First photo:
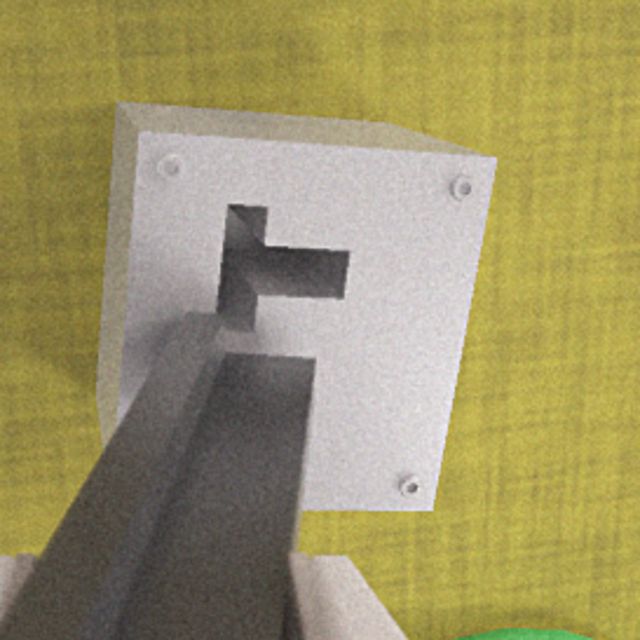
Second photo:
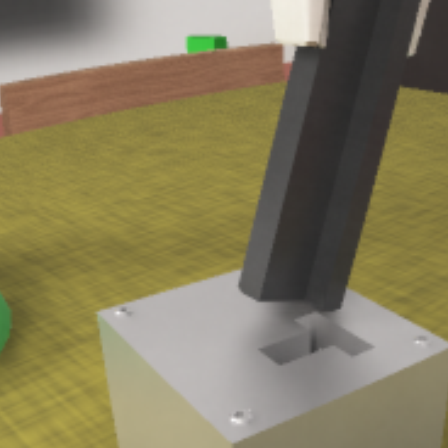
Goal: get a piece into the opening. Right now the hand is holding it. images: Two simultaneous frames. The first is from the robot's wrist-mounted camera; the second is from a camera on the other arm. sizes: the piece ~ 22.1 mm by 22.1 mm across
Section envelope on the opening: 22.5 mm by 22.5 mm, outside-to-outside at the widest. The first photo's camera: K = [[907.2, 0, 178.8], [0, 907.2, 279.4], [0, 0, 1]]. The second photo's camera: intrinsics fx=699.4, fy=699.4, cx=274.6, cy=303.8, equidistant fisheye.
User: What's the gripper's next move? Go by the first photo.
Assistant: Swing the piece's tail end 19° to the right, pivoting on its tip. Turn it 5° clockwise, as seen from its tail end. Shift the piece 6.2 mm to the right and 17.2 mm toward the top of the picture. Then slide it straight in.
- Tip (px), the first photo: (251, 374)
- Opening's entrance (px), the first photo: (284, 272)
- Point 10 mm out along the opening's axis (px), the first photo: (299, 288)
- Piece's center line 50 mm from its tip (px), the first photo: (204, 525)
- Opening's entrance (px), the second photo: (307, 342)
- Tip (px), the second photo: (280, 298)
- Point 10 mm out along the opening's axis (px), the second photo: (308, 304)
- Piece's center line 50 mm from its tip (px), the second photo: (328, 105)
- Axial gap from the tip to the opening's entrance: 3.4 mm
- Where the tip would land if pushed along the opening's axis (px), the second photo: (280, 309)
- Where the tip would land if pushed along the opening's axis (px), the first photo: (247, 367)
